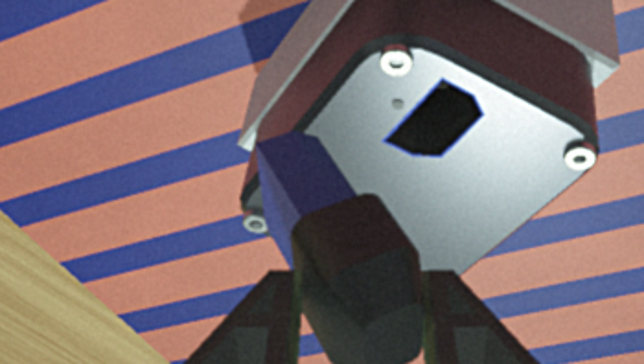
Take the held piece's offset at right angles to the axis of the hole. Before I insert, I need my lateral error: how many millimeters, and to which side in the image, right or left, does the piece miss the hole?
22 mm, left
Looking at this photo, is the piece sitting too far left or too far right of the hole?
It's sitting too far left.
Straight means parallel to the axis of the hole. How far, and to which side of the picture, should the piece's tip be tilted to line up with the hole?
31° to the right
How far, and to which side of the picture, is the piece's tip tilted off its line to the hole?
31° to the left
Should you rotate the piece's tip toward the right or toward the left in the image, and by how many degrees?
Toward the right, 31°
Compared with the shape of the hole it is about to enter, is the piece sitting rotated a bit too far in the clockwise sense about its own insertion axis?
No
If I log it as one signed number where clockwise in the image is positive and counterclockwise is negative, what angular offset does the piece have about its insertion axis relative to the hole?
-31°
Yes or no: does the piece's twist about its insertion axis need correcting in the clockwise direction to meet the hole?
Yes
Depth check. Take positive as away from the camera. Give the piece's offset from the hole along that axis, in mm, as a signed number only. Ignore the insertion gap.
-2
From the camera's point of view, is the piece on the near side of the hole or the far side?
The near side.
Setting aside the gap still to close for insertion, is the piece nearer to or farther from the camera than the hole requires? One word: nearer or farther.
nearer
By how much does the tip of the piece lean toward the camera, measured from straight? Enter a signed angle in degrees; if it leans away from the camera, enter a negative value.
-9°
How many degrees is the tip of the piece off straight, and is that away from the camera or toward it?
9°, away from the camera
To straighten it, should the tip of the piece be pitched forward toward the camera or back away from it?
The tip should be pitched forward toward the camera.
